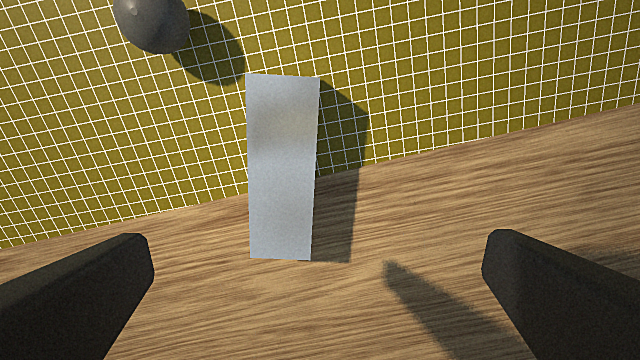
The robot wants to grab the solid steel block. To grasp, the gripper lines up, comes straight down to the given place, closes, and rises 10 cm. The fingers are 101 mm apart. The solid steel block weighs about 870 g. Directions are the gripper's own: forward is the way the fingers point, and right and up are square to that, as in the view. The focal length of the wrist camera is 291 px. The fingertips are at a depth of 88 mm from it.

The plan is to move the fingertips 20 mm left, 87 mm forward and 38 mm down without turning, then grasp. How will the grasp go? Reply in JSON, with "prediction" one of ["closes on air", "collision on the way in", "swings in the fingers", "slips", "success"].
{"prediction": "swings in the fingers"}

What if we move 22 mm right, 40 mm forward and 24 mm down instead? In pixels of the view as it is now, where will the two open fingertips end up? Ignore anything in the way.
(255, 249) and (475, 247)
